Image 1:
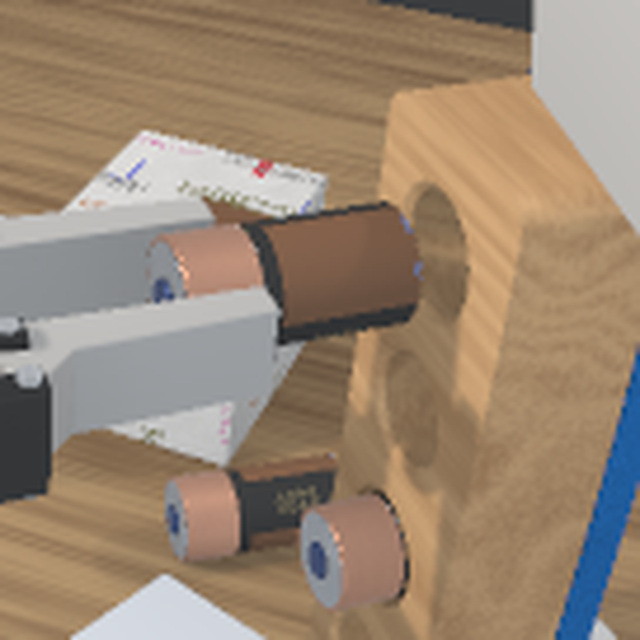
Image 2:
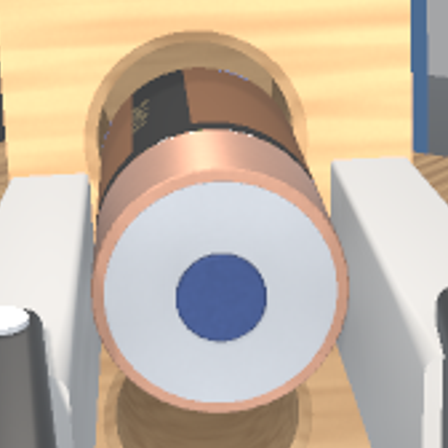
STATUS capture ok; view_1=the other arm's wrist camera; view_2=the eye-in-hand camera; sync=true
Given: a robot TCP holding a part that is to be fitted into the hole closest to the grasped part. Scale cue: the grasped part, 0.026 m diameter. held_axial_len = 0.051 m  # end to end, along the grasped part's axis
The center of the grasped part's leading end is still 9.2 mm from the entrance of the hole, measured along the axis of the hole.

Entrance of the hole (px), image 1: (432, 253)
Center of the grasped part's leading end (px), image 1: (393, 262)
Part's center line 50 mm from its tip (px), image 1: (167, 299)
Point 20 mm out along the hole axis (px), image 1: (347, 267)
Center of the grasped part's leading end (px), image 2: (199, 163)
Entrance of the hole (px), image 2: (196, 141)
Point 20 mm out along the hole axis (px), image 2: (202, 181)
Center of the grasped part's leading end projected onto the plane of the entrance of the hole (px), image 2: (196, 146)
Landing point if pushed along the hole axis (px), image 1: (432, 255)
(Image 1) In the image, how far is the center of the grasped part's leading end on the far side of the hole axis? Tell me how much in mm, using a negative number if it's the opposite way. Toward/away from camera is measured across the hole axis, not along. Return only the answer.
0.4
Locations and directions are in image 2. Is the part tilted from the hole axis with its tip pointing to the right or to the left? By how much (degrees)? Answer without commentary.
0.0°
